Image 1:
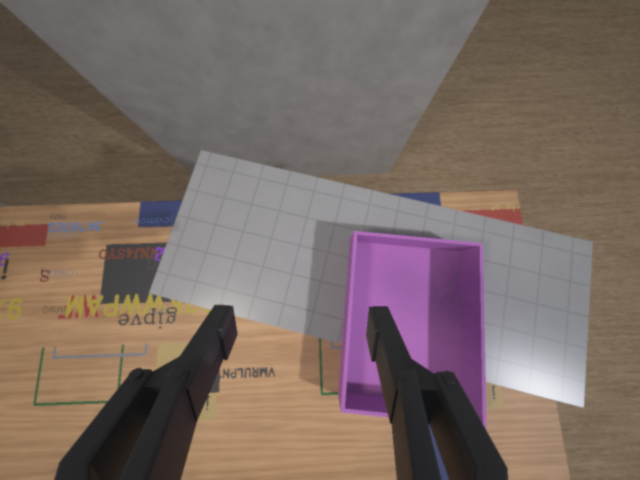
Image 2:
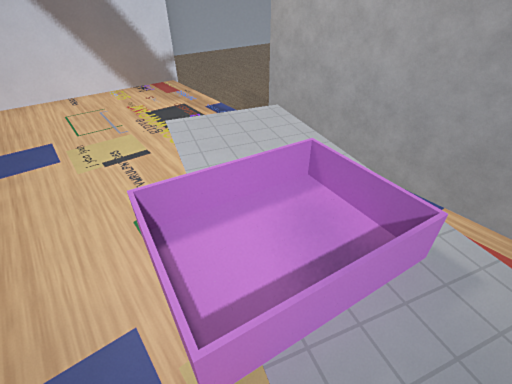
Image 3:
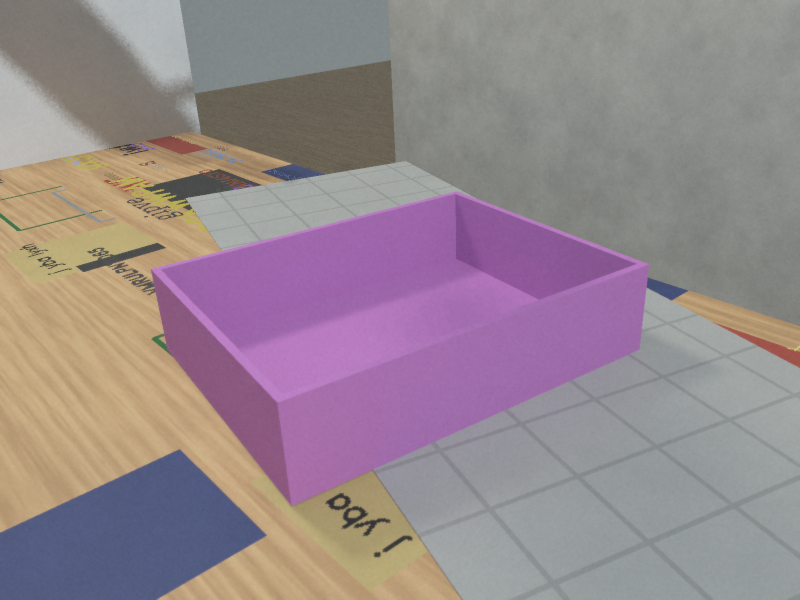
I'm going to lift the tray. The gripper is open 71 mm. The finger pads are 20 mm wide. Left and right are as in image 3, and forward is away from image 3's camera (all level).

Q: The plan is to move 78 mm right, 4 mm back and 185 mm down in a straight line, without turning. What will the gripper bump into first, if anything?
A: Nothing
